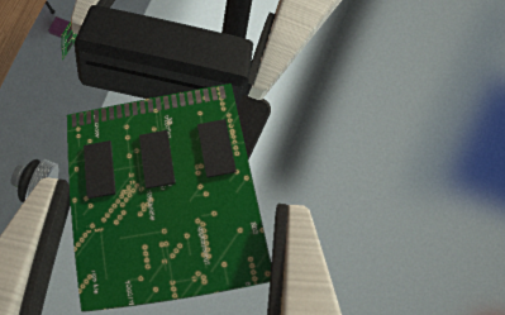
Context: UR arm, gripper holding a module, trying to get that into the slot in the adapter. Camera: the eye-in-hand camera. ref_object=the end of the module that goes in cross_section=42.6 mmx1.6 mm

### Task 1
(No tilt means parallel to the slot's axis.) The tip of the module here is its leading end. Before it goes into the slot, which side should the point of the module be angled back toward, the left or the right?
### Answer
It should be angled back toward the right.
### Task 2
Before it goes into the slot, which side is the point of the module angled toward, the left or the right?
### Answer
It's angled toward the left.
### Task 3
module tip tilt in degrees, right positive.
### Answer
-18.9
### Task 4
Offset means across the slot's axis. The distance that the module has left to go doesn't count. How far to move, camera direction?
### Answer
8.5 mm away from the camera.
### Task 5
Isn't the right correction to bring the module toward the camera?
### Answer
No
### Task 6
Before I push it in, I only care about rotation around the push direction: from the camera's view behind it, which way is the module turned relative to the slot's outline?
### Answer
Counterclockwise
